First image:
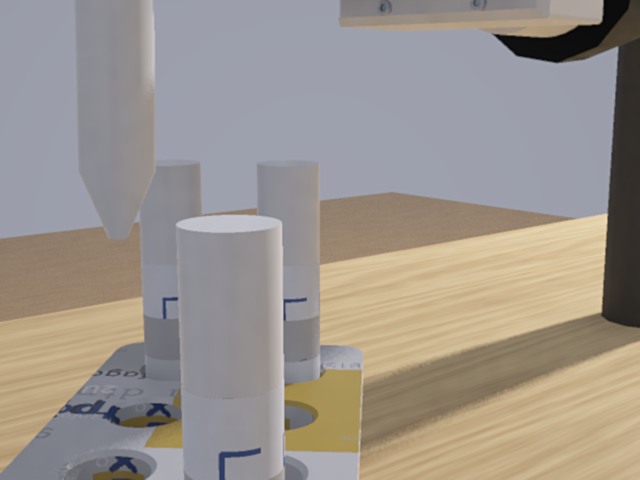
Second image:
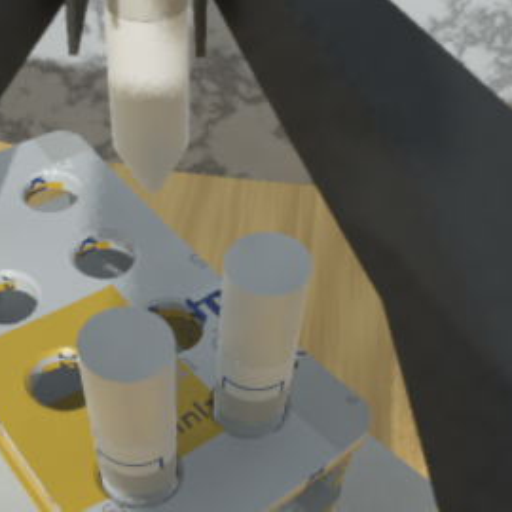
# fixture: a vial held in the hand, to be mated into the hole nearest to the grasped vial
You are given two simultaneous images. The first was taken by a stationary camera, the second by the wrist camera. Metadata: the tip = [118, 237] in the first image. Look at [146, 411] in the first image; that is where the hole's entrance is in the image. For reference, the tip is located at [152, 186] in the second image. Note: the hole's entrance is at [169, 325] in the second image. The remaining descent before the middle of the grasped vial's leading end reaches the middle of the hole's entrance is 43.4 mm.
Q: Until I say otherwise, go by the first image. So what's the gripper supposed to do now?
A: Shift the vial 4.7 mm to the right and 8.4 mm further from the camera. Then push it straight in.

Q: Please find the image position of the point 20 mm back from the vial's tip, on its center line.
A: [116, 145]

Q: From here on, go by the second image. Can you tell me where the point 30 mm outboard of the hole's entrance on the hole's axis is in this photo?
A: [168, 253]

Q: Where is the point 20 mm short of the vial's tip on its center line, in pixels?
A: [149, 121]

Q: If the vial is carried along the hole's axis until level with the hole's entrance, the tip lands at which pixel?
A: [155, 298]

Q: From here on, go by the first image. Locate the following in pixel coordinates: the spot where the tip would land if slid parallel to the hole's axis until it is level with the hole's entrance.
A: [126, 427]
